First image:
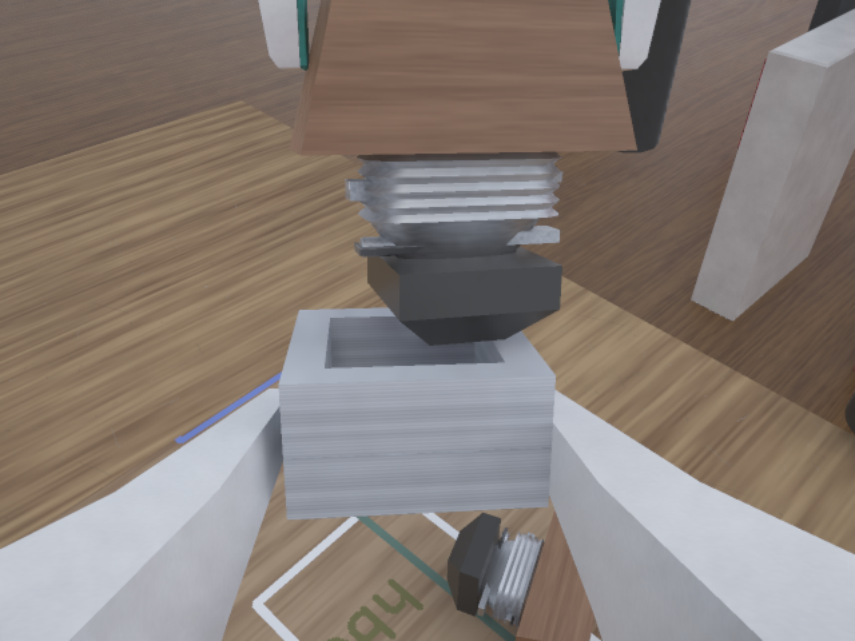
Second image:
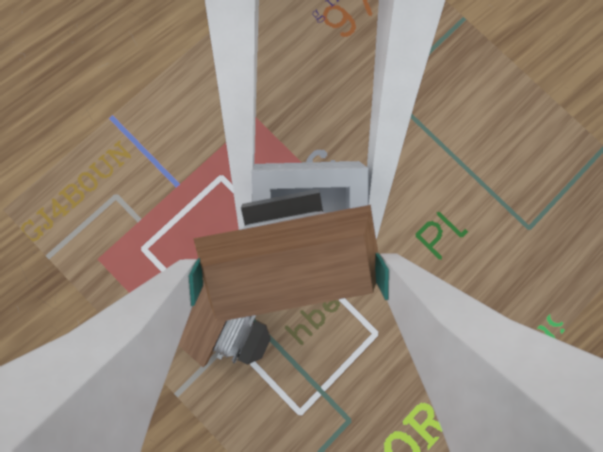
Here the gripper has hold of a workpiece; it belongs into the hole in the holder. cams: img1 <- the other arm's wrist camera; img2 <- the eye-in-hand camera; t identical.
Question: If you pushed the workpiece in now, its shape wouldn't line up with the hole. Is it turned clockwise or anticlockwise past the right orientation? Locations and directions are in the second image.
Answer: It's turned anticlockwise past it.
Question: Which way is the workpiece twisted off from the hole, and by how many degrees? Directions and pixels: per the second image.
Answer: Counterclockwise, 10°
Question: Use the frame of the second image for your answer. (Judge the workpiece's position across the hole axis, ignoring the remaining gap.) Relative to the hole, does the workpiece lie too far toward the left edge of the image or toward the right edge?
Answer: It lies too far toward the left edge.
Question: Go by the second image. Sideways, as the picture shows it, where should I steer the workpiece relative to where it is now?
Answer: Further right
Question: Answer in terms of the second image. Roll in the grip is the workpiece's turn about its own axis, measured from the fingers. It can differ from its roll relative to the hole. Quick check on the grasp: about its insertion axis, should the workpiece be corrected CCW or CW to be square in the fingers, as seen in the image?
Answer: CW
